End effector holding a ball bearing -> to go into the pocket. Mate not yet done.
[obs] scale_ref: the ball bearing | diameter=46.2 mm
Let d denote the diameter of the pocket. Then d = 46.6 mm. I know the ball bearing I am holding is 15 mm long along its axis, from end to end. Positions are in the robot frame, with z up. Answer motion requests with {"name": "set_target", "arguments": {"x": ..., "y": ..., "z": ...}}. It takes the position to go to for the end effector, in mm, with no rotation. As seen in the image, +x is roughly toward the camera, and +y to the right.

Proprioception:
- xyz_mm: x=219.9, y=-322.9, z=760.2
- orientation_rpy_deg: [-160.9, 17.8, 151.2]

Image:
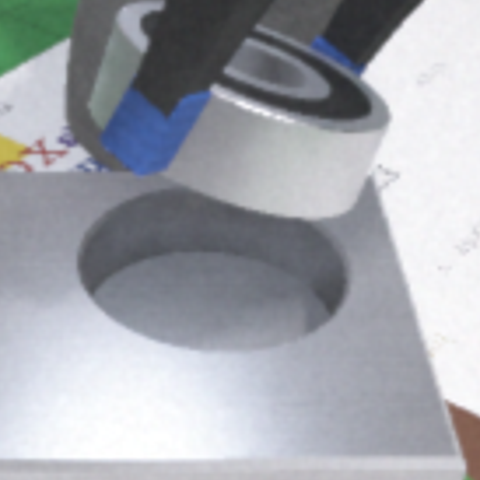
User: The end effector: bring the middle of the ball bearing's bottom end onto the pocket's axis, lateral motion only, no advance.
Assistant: {"name": "set_target", "arguments": {"x": 219.9, "y": -323.0, "z": 760.2}}
